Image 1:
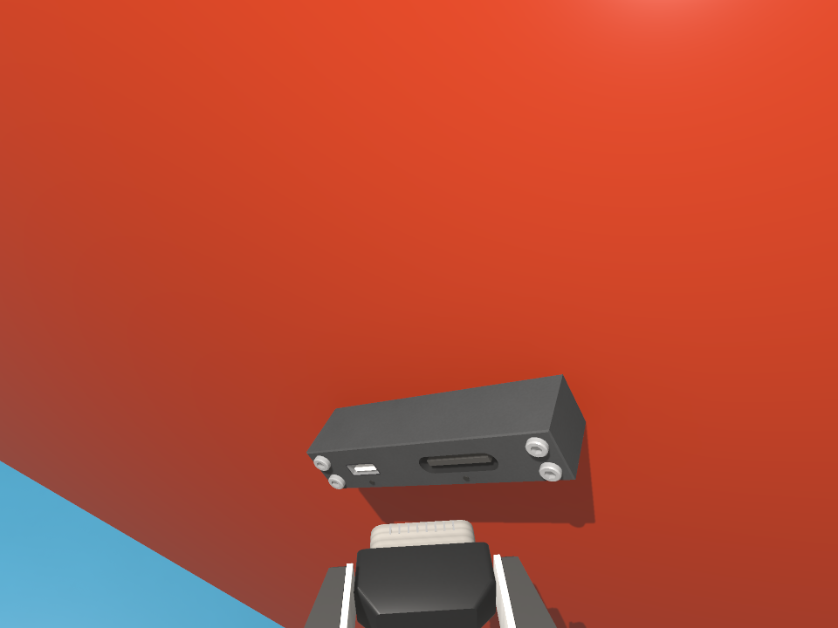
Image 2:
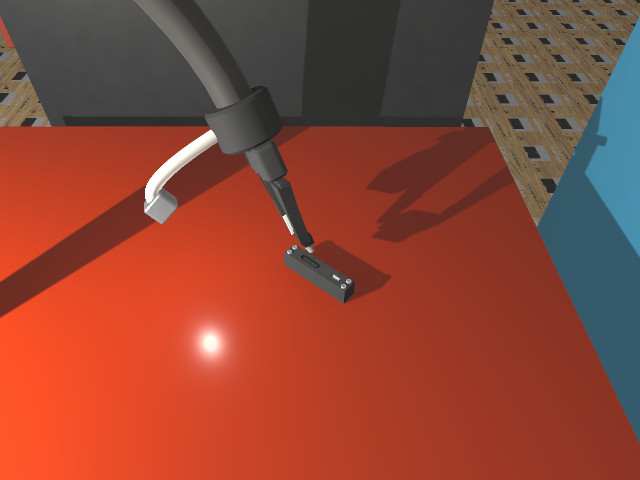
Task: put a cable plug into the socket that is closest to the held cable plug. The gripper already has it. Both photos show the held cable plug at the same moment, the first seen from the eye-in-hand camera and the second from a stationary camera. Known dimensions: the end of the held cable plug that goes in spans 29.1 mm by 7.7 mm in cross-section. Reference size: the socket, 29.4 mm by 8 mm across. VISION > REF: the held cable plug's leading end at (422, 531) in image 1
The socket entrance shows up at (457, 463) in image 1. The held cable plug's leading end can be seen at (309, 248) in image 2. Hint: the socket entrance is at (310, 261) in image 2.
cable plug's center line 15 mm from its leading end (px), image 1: (424, 575)
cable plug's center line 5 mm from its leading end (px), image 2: (307, 244)
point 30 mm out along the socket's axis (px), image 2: (310, 245)
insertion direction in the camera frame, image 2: [-0.01, 0.69, 0.72]
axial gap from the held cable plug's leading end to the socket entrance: 27.4 mm
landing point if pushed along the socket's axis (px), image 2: (309, 262)
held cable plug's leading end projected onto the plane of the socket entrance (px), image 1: (452, 457)

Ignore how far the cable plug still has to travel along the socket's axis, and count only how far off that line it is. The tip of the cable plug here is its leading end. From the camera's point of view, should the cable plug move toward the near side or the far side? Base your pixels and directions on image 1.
Toward the far side.

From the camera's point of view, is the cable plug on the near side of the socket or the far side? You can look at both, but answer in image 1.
The near side.

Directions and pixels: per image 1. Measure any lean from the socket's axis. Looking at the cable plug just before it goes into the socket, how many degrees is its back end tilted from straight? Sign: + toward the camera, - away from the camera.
+20°

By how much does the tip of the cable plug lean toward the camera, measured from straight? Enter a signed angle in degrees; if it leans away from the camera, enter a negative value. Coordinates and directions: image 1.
-20°

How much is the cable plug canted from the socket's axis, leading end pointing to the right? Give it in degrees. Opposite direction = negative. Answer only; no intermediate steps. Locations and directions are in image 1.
-19

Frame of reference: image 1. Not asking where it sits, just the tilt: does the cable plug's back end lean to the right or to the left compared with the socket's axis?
right

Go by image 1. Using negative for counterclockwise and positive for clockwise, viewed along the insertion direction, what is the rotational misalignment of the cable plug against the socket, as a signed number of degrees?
+25°

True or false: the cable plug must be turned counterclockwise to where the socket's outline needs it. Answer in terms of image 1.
True

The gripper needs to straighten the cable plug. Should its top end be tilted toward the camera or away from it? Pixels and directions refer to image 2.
toward

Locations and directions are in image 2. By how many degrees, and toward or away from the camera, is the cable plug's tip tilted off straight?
17 degrees, toward the camera.
